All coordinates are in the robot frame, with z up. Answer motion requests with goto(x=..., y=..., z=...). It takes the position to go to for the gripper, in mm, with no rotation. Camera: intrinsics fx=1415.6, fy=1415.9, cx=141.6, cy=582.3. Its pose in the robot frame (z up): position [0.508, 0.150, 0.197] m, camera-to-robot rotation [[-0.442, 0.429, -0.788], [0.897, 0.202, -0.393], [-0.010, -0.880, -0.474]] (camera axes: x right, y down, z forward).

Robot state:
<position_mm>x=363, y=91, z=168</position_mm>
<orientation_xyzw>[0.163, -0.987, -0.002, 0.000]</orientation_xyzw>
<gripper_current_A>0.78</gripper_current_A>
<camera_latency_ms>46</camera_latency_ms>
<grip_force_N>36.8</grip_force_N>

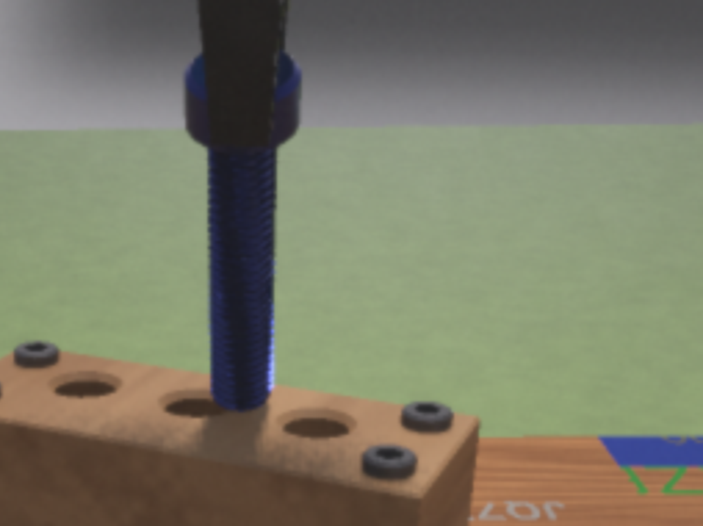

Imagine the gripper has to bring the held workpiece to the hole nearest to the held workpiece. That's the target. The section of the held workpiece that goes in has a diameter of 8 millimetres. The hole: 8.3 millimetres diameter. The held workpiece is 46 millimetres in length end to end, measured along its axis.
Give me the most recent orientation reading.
[0.163, -0.987, -0.002, 0.000]
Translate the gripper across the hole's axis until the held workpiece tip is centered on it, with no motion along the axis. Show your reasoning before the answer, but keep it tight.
Now at x=363, y=91, z=168
Move by x=2, y=-5, z=0
x: 363 + 2 = 365
y: 91 - 5 = 86
z: 168 + 0 = 168
So: goto(x=365, y=86, z=168)
